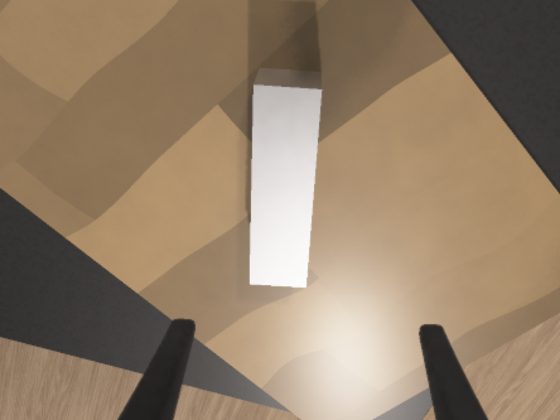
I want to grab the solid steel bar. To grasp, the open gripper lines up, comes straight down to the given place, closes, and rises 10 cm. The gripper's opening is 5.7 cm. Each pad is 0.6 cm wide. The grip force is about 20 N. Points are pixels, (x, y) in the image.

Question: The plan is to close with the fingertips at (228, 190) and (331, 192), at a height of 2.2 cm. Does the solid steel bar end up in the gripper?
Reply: Yes
